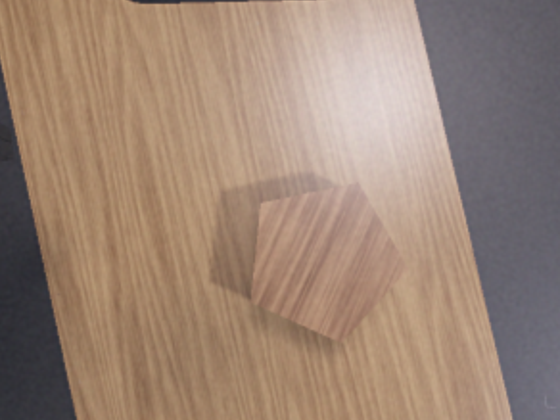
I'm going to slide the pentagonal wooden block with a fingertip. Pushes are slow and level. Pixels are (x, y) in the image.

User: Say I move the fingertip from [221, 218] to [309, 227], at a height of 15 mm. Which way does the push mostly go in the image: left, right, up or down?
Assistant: right

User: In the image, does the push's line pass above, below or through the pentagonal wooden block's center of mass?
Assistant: Above it

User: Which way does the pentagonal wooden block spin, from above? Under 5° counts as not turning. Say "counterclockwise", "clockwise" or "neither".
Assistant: clockwise
